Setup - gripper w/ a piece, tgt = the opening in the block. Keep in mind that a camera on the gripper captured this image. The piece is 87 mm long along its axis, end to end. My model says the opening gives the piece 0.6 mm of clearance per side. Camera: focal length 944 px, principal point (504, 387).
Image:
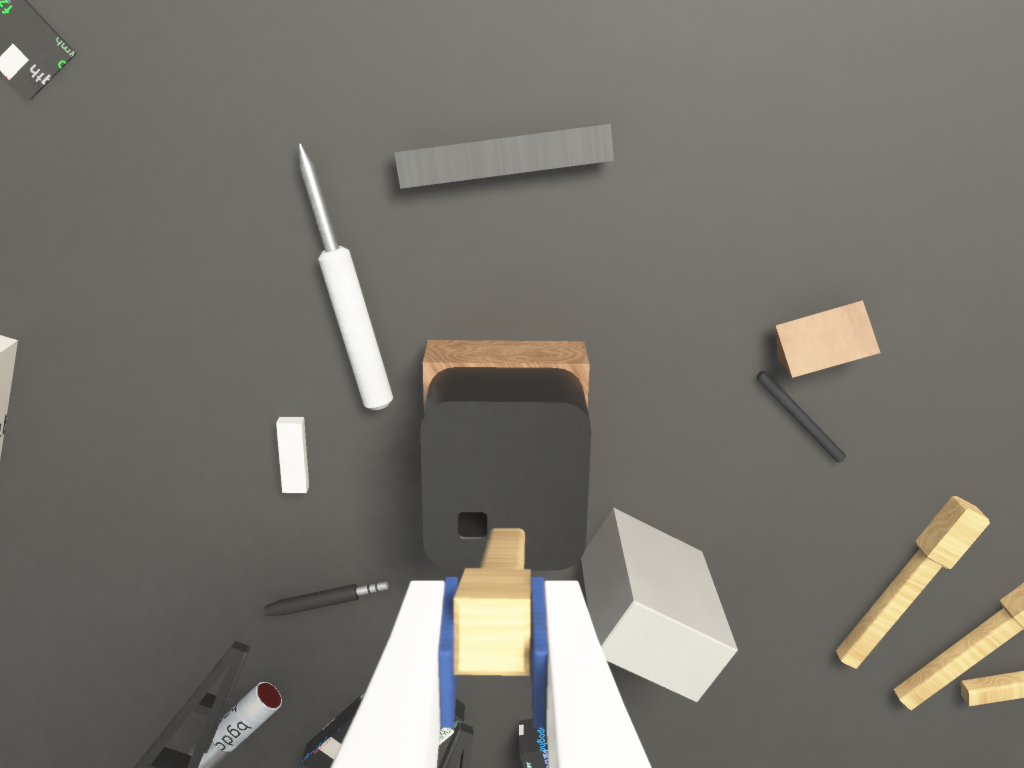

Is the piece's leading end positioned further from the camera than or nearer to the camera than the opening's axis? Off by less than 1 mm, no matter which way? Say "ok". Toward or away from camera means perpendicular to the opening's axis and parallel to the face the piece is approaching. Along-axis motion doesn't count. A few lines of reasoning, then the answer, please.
Tip at (507, 545), opening at (472, 525)
Gap along the axis ≈ 83.3 mm
Pushed straight in, it lands at (506, 413)
Its miss has a component of 113.0 px nearer to the camera
Scale that way ≈ 2.61 px/mm
Offset = 113.0 / 2.61 = 43.3 mm
Answer: Nearer
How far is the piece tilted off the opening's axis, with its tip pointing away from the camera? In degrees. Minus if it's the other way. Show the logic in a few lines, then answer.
If it were straight, the piece would be seen about 31° from end-on
It's seen about 10° from end-on
Its back end leans 31 - 10 = 21° nearer to the camera, so its tip points further from the camera
Answer: 21
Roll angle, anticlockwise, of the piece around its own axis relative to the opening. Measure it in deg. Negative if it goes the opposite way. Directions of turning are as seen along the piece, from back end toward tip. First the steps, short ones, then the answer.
Across its tip, its midline runs from (489, 545) to (524, 545)
Matched to the opening, that would run from (489, 545) to (524, 546)
So it's rolled about 1° anticlockwise
Answer: 1
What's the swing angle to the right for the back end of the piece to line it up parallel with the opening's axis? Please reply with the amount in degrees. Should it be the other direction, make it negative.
3
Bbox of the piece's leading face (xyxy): [489, 528, 524, 563]
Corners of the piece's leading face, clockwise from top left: (490, 528), (524, 528), (524, 563), (489, 562)
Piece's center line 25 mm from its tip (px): (504, 564)
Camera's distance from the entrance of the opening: 33.5 cm
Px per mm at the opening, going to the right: 2.9
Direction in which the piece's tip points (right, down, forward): [0.03, 0.00, 1.00]
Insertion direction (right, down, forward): [0.00, -0.37, 0.93]
